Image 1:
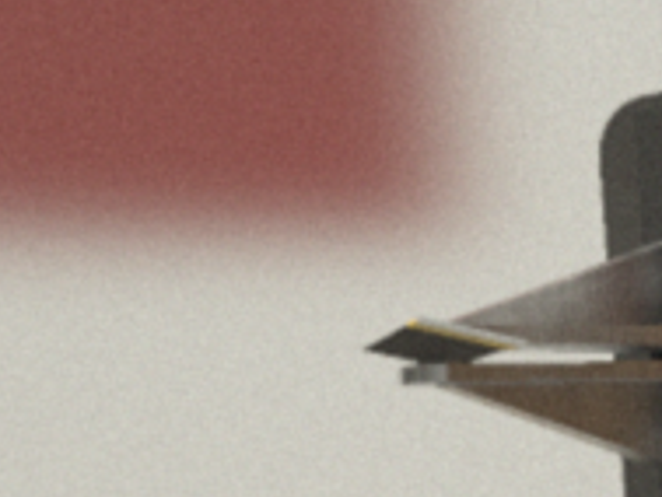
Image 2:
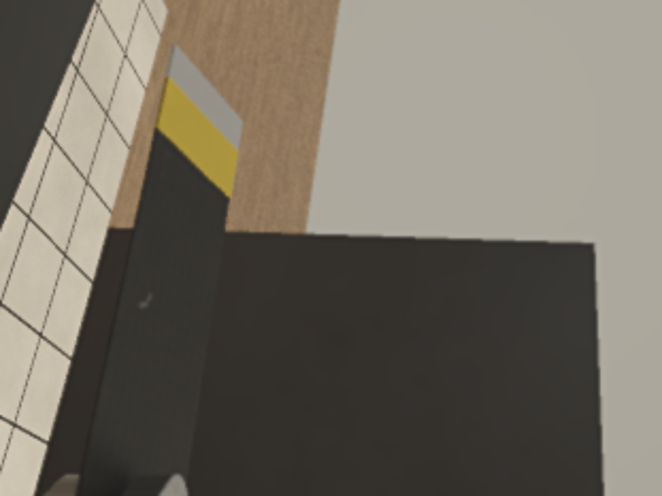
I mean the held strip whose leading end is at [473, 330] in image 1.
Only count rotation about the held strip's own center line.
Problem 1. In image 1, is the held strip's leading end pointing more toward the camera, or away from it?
toward

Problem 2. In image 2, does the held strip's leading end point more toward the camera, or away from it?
away

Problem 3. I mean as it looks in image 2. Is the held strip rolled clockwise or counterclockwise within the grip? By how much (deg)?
counterclockwise, 16 degrees
